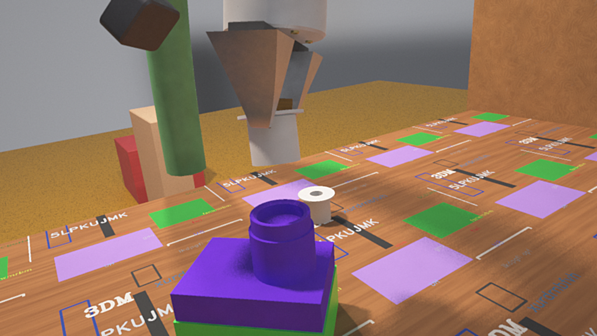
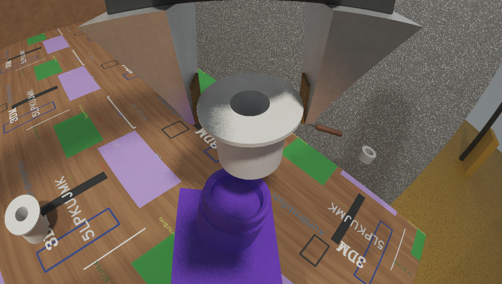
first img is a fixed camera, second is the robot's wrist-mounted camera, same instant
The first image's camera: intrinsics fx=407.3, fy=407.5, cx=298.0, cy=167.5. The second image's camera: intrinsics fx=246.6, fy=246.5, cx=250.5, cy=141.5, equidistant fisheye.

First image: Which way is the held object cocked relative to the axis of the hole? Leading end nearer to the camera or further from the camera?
Nearer
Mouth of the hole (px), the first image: x=279, y=211
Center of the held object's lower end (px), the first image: x=276, y=162
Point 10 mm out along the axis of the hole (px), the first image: x=278, y=198
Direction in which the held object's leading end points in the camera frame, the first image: [0.12, 0.99, 0.10]
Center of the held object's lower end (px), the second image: x=250, y=152
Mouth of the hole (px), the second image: x=238, y=193
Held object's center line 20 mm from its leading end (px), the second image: x=250, y=124
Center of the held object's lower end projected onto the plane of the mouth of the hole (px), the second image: x=237, y=192
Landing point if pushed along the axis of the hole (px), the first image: x=281, y=211
